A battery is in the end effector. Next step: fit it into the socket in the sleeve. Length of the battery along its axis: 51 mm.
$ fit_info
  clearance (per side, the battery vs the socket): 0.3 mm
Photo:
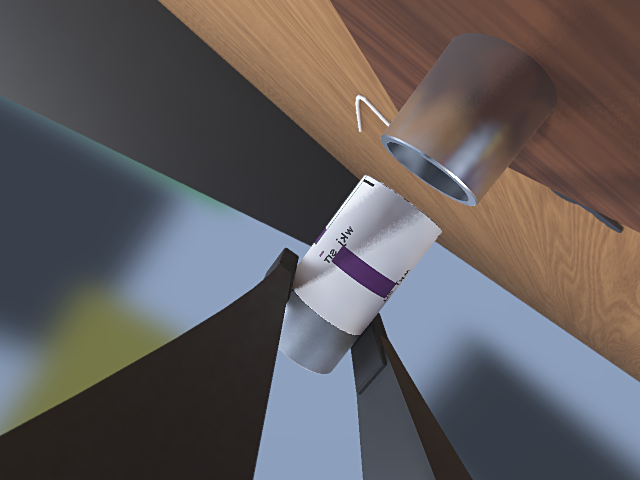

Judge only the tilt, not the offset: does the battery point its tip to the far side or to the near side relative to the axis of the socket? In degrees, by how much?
0.2° to the far side
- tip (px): (403, 202)
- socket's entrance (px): (426, 172)
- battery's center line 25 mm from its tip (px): (348, 274)
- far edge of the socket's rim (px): (421, 178)
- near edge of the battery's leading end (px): (406, 198)
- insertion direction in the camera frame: [0.59, -0.80, -0.12]
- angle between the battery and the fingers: 85.1°
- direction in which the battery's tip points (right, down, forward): [0.59, -0.80, -0.12]
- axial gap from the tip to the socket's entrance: 10.2 mm
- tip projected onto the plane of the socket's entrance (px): (426, 172)
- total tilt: 0.2°
